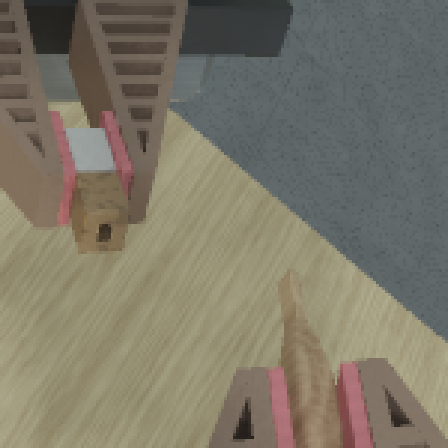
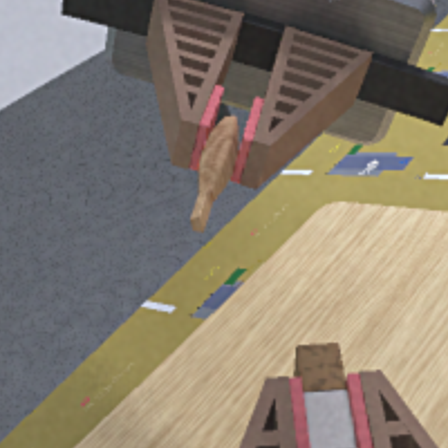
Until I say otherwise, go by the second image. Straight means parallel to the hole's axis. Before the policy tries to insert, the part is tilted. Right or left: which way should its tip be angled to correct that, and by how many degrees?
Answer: Right, 12 degrees

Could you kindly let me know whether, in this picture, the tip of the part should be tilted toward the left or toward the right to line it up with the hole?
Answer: The tip should be tilted toward the right.

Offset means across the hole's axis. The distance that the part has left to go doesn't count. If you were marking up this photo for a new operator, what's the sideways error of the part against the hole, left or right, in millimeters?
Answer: Left, 21.8 mm

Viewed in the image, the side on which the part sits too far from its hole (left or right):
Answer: Left

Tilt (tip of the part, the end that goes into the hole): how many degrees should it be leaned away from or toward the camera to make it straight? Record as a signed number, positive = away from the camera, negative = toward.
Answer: 5°

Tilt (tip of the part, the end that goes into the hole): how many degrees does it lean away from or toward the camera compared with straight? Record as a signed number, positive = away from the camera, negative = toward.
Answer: -5°

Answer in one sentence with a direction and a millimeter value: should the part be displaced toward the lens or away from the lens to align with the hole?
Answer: It should be displaced 15.1 mm away from the lens.

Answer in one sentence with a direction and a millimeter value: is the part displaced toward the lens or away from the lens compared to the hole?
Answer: It is displaced 15.1 mm toward the lens.

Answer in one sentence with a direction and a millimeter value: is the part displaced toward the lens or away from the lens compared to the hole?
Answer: It is displaced 15.1 mm toward the lens.
